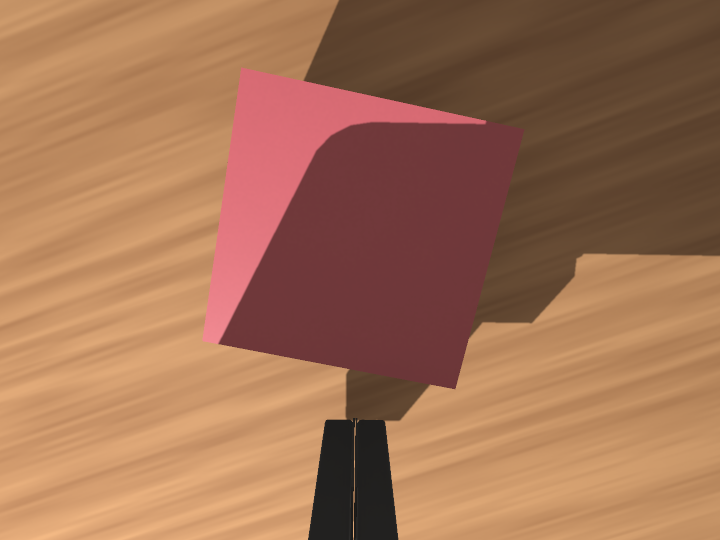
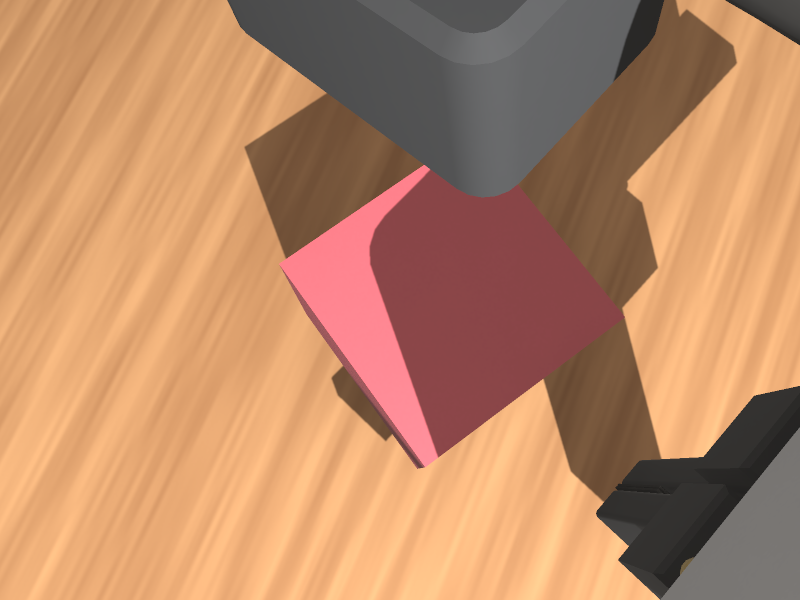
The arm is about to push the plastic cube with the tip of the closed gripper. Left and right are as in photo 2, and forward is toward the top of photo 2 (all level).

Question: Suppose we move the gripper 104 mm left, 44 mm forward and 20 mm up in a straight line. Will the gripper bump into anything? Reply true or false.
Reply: true
